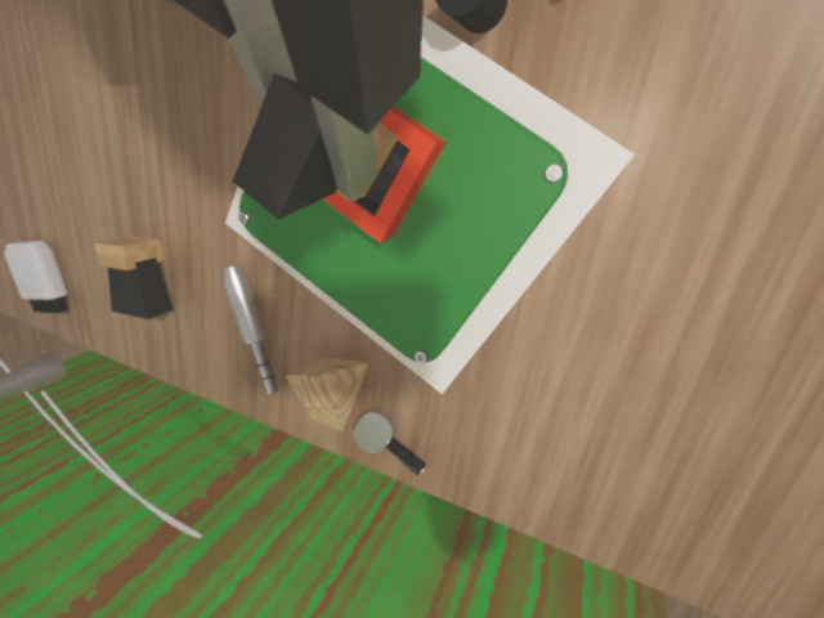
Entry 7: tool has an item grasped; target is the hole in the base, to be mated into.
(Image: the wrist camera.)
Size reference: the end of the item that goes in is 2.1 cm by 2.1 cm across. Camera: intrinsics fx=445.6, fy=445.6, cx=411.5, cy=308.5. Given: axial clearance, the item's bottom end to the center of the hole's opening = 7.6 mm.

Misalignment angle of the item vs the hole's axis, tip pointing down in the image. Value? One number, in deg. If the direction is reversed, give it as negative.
-1
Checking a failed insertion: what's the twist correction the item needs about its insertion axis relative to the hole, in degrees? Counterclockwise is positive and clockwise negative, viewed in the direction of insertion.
3°
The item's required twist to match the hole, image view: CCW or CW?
CCW
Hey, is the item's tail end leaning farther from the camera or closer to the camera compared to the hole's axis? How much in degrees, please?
1 degree closer
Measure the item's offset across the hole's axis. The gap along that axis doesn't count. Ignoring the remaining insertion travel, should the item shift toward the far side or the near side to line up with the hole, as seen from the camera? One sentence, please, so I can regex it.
It should shift toward the far side.
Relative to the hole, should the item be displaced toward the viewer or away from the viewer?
Away from the viewer
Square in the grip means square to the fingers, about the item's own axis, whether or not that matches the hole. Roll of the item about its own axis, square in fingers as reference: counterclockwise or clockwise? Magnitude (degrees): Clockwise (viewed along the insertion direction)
4 degrees clockwise
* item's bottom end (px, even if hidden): [356, 147]
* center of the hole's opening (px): [361, 162]
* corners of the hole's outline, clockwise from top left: [348, 108], [407, 150], [373, 214], [319, 174]
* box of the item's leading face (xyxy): [318, 97, 397, 193]
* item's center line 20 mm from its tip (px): [320, 148]
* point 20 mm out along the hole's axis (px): [327, 165]
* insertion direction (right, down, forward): [0.39, -0.32, 0.86]
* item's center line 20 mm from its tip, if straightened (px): [319, 147]
